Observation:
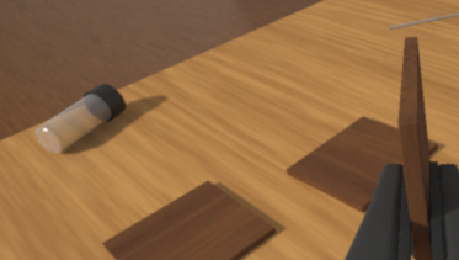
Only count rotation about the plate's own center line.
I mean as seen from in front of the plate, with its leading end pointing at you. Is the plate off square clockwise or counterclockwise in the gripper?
Clockwise

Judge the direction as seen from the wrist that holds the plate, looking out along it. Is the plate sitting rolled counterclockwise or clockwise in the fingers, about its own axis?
Counterclockwise
